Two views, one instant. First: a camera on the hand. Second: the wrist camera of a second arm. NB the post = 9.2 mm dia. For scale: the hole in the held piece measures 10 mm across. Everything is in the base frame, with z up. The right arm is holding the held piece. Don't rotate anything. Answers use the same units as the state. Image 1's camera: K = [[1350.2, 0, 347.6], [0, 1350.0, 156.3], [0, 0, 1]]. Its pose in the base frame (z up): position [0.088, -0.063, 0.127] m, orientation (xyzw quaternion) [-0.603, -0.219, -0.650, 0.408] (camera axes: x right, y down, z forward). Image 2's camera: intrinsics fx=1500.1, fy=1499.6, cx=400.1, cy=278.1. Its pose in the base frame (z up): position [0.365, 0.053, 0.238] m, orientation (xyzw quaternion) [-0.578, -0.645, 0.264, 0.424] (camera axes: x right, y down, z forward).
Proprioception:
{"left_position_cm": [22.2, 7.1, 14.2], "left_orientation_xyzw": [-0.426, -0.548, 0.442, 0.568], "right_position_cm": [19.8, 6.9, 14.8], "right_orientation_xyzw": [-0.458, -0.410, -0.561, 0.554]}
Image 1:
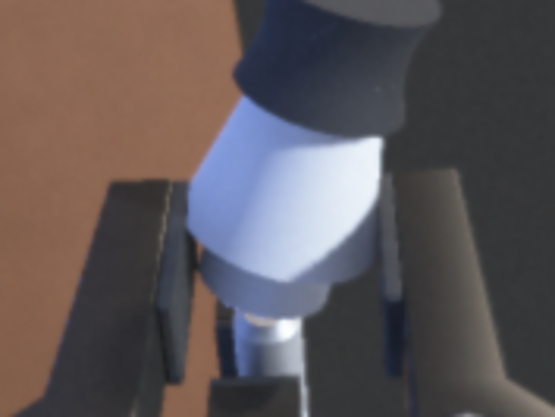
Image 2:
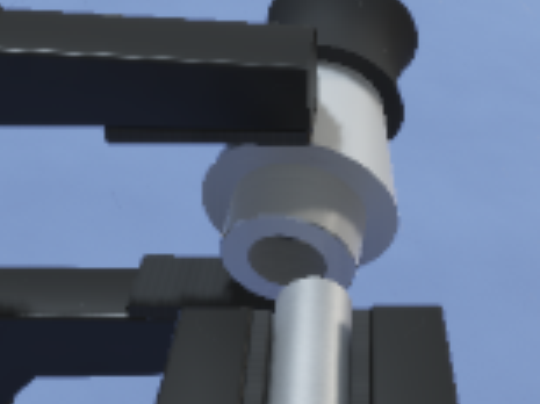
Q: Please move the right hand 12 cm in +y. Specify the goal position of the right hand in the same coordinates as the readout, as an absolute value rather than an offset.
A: [19.8, 18.9, 14.8]
